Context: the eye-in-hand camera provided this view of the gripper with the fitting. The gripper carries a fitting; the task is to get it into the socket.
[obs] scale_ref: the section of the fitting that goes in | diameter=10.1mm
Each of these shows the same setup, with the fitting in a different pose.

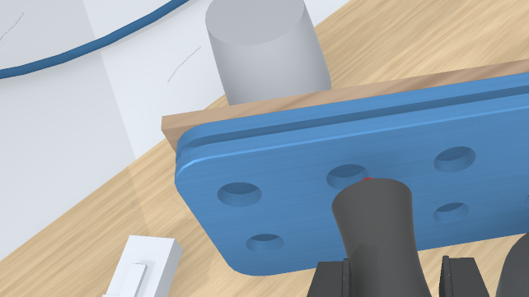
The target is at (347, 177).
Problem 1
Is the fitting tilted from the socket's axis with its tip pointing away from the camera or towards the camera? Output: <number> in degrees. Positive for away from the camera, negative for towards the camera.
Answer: 2.1
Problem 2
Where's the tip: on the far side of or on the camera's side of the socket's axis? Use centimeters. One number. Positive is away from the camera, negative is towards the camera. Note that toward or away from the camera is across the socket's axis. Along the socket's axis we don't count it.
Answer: -0.05
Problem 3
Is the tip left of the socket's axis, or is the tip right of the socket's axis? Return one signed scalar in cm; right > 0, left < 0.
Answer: 0.48
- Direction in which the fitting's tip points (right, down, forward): [-0.18, -0.82, 0.54]
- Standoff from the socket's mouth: 0.28 cm

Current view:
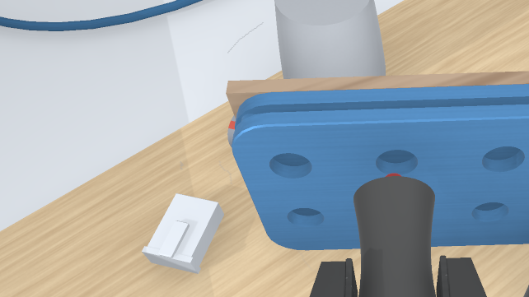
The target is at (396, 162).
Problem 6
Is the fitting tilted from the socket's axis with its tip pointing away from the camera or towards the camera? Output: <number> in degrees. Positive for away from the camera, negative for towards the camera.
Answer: 0.0
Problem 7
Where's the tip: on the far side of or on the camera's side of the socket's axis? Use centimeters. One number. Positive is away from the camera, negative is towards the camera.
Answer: -0.26
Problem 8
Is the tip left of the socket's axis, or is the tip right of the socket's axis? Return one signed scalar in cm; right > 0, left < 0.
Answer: -0.09
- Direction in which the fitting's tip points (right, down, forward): [-0.02, -0.85, 0.52]
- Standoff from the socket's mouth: 0.66 cm

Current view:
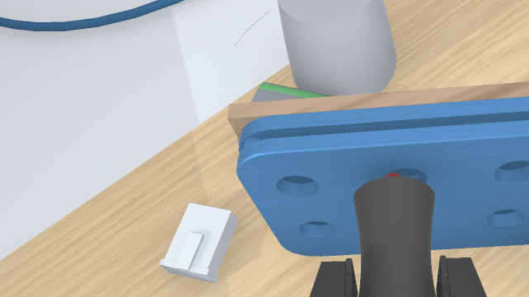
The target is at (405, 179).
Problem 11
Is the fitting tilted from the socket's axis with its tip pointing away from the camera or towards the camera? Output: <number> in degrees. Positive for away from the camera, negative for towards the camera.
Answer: 4.8
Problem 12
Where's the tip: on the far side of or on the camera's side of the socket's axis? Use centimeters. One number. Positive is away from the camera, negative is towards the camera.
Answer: -0.17
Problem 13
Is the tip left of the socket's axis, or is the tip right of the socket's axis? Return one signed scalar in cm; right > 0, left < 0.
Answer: -0.30
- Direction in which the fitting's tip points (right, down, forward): [-0.02, -0.86, 0.52]
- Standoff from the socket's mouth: 0.03 cm

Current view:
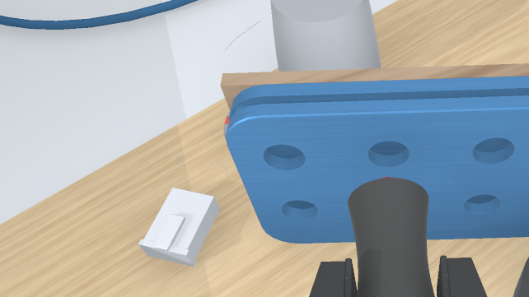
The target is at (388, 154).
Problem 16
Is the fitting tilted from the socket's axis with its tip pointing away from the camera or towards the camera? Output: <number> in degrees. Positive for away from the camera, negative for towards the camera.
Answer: 2.4
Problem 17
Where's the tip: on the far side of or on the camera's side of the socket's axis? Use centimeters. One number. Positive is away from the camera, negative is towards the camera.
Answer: -0.18
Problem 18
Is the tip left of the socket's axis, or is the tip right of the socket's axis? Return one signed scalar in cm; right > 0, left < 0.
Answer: -0.06
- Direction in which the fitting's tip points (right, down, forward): [-0.06, -0.83, 0.56]
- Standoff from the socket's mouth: 1.02 cm

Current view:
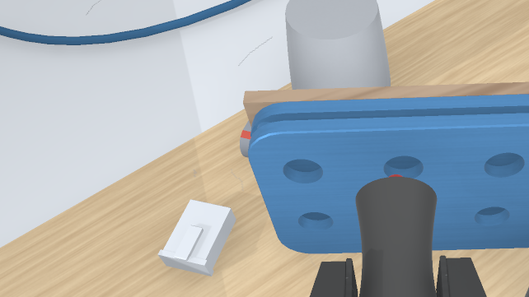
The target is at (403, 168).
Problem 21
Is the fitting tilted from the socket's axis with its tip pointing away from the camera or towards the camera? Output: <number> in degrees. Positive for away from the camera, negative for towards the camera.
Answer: -0.2
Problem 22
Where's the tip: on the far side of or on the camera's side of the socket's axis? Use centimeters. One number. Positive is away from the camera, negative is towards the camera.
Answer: -0.93
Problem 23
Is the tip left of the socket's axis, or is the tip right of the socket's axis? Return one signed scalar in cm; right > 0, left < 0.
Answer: -0.21
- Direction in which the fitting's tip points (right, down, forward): [-0.01, -0.84, 0.54]
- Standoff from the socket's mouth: 1.05 cm

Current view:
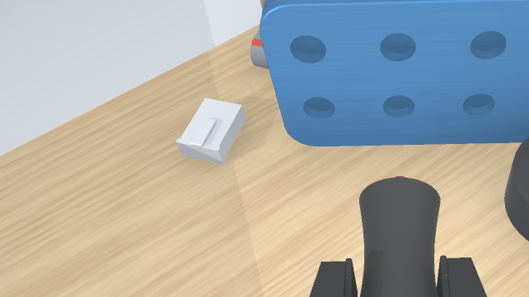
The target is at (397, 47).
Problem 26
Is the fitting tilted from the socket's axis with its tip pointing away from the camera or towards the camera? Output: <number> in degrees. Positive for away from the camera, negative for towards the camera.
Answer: 1.5
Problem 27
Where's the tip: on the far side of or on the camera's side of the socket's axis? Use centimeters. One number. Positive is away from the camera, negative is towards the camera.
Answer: -0.34
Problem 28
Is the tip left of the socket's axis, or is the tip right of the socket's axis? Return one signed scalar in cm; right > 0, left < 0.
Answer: -0.02
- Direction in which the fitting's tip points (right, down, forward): [0.02, -0.83, 0.55]
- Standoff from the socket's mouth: 5.29 cm

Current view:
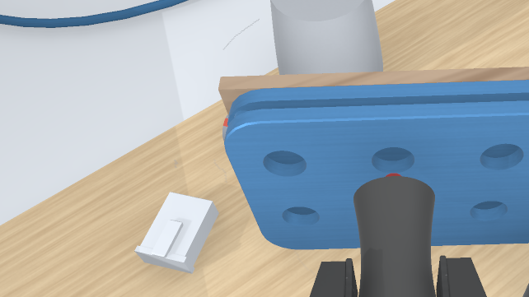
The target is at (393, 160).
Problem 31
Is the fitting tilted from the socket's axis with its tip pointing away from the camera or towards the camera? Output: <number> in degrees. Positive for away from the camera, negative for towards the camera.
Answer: 0.0
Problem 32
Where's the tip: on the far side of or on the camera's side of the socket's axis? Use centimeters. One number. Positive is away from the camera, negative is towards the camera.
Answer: 0.00
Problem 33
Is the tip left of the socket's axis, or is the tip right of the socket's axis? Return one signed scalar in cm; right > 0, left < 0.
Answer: 0.00
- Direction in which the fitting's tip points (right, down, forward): [-0.02, -0.86, 0.52]
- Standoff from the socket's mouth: 0.53 cm

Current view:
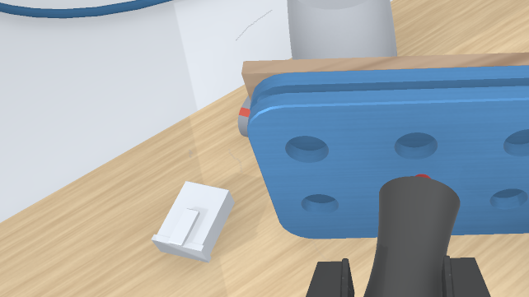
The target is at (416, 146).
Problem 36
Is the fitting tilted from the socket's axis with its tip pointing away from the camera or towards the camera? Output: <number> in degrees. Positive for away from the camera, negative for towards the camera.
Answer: 0.9
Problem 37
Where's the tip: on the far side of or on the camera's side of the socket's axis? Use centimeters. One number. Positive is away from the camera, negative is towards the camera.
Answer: 0.26
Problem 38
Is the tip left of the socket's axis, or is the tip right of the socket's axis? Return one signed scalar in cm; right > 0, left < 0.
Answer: 0.12
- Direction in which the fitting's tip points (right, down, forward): [0.16, -0.84, 0.51]
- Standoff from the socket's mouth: 0.82 cm
